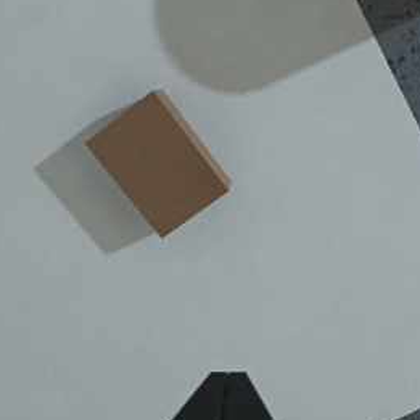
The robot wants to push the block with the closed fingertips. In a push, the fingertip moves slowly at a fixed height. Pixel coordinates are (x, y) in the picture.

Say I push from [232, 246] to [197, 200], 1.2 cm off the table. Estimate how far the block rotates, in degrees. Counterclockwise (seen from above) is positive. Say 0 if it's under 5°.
0
